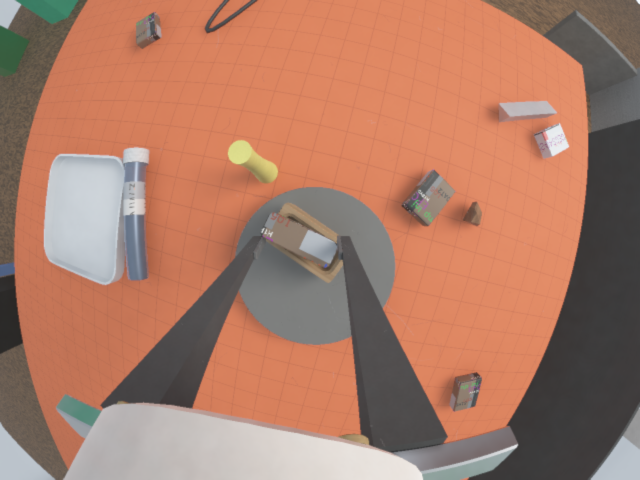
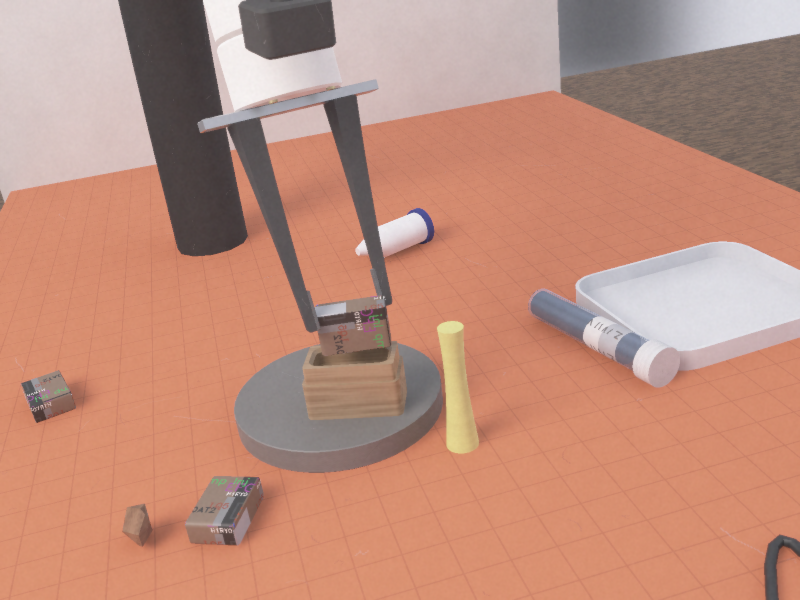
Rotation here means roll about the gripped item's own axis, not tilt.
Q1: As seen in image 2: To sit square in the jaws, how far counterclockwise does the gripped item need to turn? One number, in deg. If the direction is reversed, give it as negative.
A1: 26
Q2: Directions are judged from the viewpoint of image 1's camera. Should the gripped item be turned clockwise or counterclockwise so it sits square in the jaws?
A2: Counterclockwise
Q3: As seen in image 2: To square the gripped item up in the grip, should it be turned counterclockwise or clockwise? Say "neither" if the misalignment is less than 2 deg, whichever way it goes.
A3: Counterclockwise
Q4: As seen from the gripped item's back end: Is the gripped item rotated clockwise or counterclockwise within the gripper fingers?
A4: Clockwise
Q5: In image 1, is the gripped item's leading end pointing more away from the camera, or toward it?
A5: Away
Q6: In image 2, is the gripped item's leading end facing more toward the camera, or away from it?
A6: Away
